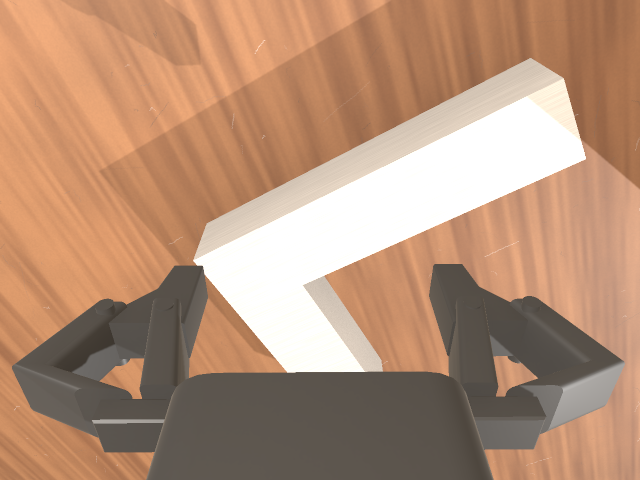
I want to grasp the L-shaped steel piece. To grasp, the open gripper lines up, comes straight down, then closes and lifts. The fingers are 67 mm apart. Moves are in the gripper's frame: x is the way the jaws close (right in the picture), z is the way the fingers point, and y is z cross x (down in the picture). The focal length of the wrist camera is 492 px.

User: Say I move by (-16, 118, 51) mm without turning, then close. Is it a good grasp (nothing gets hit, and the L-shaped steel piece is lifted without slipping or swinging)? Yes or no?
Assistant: No

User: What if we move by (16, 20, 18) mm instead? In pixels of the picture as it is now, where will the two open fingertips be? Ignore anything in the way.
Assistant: (268, 294) and (460, 293)

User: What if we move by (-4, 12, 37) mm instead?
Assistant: (218, 246) and (397, 245)
